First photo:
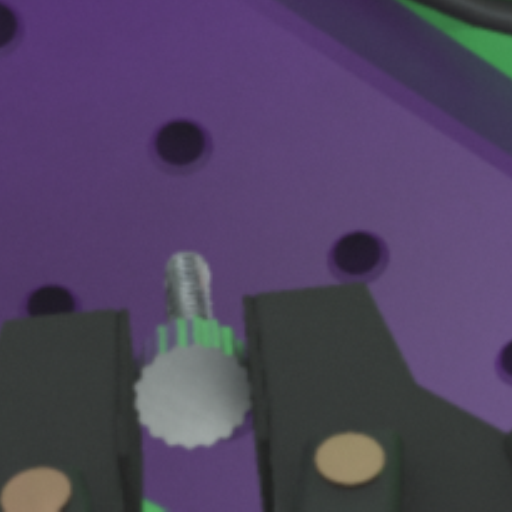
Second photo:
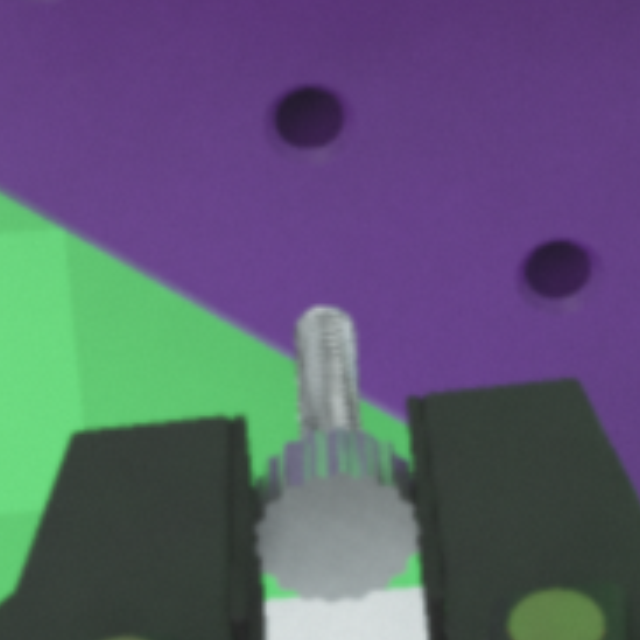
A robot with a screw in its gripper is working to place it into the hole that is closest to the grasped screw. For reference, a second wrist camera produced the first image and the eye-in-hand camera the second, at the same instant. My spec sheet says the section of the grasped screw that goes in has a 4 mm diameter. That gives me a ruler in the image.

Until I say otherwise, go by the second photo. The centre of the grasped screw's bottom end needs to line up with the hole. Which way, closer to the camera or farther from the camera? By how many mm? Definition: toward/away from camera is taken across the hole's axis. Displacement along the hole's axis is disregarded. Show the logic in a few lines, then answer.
The second photo: tip at x=324, y=330, hole at x=309, y=124
The first photo: tip at x=186, y=269, hole at x=180, y=147
Let g be the gap along the axis, d the offset away from the second photo's camera, and s the offset to the right in the second photo
s ≈ 0.1 mm
In the second photo it looks 13.2 mm out along the axis: 0.52 g + 0.86 d = 13.2
In the first photo it looks 11.0 mm out along the axis: 0.49 g - 0.87 d = 11.0
Solving: g = 24.0 mm, d = 0.9 mm
So: 0.9 mm closer
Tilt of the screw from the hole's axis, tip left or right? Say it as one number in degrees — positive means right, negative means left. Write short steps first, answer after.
Tip at x=324, y=330
10 mm back along its center line: x=330, y=435
If it were straight, that would be at x=330, y=430
The difference has a component of 0.2 px right
At about 16.38 px/mm, that's 0.2 / 16.38 = 0.0 mm
Its tail end leans asin(0.0 / 10) = 0° that way
So: 0
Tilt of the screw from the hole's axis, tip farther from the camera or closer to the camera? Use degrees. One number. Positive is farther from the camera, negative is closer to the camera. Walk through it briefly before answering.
If it were straight, the screw would be seen about 36° from end-on
It's seen about 38° from end-on
Its tail end leans 38 - 36 = 2° farther from the camera, so its tip points closer to the camera
So: -2
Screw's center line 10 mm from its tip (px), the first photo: x=189, y=333
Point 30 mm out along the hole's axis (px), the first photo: x=190, y=316
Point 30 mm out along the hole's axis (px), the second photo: x=324, y=375
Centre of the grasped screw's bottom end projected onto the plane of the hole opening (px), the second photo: x=312, y=134
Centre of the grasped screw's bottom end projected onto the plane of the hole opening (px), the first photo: x=178, y=139
